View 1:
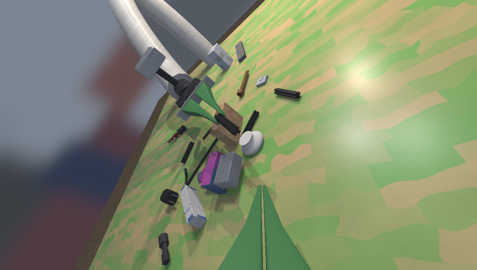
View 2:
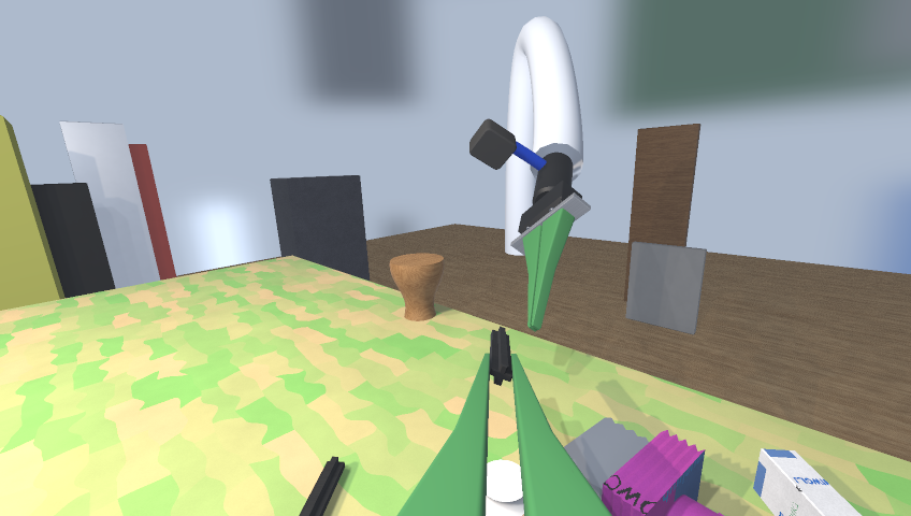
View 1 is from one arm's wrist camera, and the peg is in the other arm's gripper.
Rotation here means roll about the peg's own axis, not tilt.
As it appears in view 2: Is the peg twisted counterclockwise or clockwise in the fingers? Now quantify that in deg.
20 deg clockwise
